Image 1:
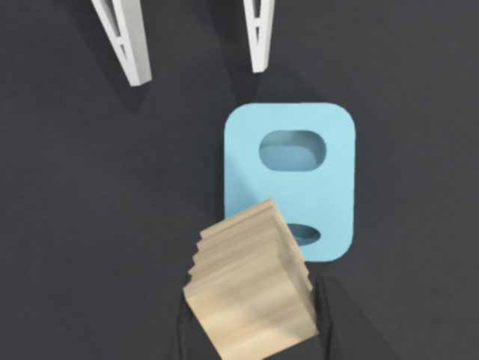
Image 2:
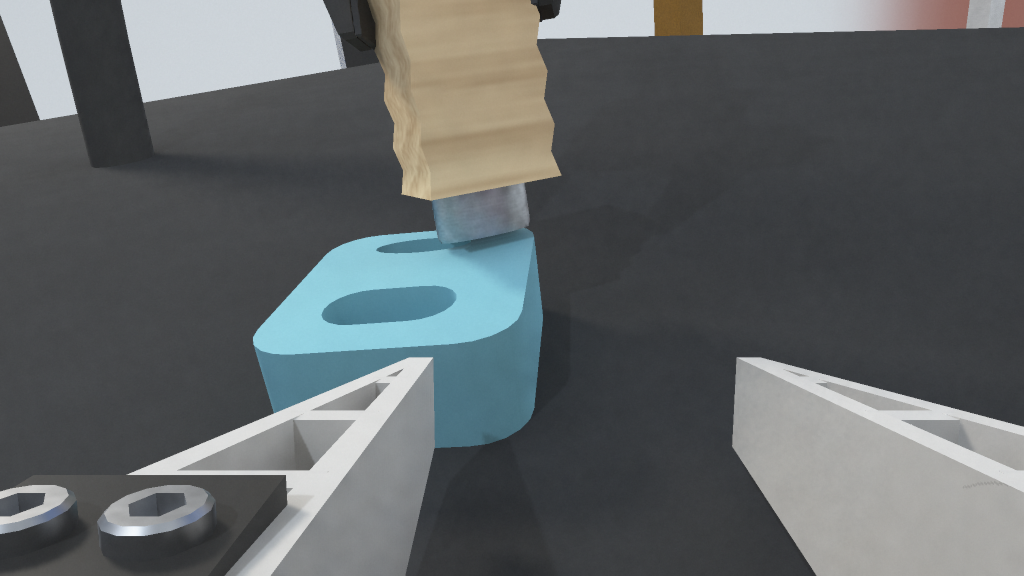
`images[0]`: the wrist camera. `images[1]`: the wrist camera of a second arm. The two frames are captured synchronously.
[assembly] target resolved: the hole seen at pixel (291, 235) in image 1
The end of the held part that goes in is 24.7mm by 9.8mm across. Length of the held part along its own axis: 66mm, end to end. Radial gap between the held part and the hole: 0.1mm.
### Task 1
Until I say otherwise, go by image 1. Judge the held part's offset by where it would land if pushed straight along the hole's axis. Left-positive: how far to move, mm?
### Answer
-16.5 mm

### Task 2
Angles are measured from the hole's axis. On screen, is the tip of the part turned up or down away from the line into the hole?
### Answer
up

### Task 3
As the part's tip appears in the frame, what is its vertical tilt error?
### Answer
Tip tilted up

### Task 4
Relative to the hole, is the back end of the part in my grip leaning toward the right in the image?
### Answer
Yes

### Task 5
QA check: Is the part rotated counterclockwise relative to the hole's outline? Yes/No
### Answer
Yes

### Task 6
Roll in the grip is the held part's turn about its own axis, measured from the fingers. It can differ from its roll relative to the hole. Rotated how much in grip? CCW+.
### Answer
+28°

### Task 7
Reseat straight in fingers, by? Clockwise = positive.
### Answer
+28°
